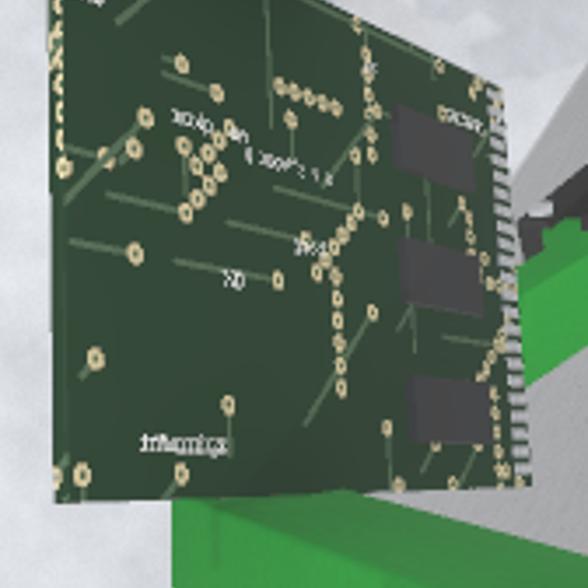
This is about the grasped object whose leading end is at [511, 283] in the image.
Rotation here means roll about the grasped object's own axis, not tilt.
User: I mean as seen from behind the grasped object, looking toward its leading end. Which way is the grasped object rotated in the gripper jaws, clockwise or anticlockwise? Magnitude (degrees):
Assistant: anticlockwise, 8 degrees
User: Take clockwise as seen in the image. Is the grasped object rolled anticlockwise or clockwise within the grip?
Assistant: anticlockwise
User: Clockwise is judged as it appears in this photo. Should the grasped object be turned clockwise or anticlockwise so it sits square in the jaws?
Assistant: clockwise
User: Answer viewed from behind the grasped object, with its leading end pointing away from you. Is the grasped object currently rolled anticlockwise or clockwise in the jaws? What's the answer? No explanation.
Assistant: anticlockwise
